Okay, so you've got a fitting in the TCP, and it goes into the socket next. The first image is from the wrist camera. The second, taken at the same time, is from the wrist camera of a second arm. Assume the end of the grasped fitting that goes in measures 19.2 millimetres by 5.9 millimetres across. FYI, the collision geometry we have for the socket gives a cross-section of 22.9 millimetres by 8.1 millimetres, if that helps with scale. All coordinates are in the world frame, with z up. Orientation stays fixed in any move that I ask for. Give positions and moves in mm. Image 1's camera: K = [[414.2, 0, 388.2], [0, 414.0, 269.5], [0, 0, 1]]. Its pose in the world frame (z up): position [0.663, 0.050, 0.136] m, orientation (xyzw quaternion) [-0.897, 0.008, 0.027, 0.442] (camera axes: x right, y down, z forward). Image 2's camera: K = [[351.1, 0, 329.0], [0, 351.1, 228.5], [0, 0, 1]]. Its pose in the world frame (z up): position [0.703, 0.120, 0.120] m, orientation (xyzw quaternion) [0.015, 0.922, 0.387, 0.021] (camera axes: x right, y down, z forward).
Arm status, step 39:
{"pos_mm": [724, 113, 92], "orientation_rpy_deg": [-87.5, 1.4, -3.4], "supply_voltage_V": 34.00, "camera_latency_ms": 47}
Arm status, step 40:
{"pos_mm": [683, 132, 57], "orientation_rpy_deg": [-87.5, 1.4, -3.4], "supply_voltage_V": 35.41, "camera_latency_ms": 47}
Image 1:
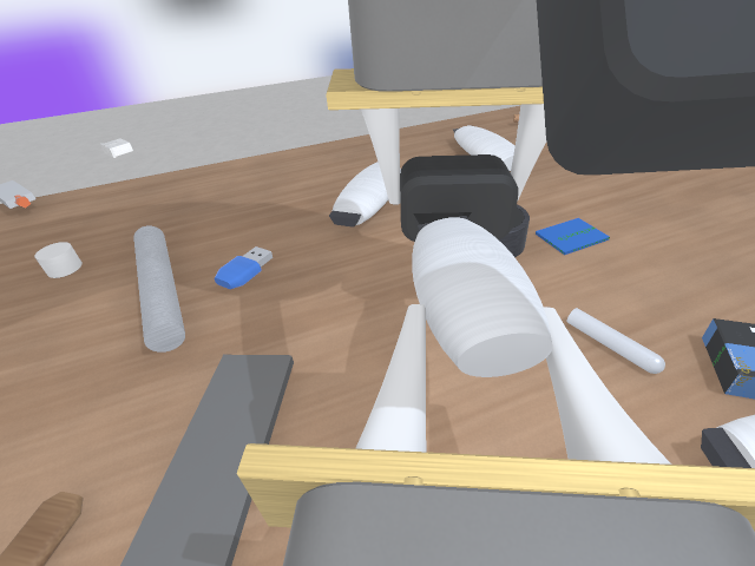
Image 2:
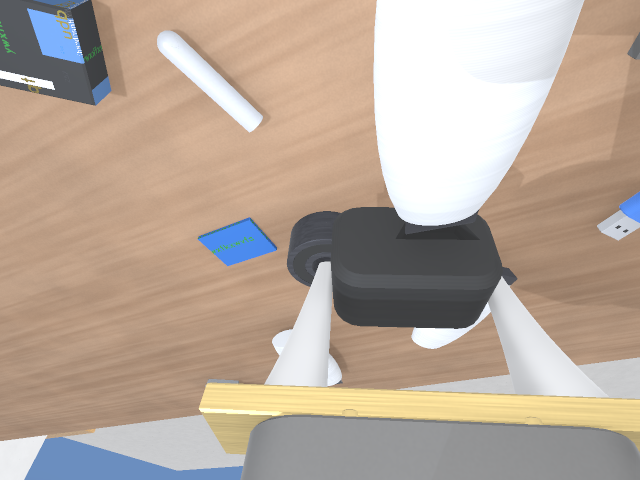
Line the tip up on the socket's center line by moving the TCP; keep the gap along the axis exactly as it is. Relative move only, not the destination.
[0, 0, 1]
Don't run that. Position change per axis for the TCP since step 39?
[-41, 19, -35]
